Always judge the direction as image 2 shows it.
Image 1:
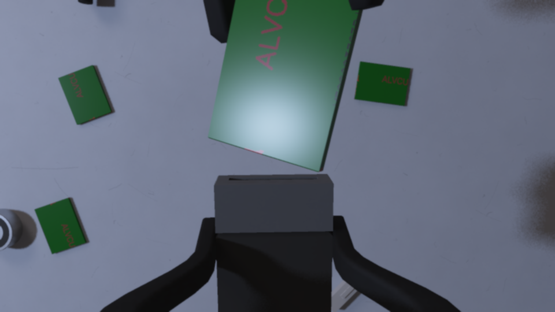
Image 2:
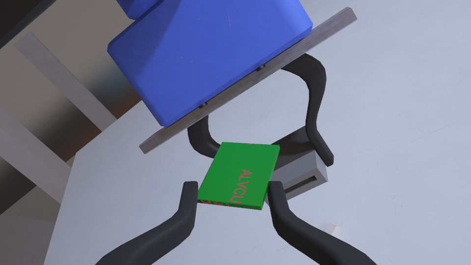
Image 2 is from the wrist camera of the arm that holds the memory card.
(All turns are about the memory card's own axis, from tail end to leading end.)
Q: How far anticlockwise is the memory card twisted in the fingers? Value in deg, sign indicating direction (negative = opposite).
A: 11

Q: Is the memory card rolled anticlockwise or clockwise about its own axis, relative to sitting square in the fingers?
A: Anticlockwise
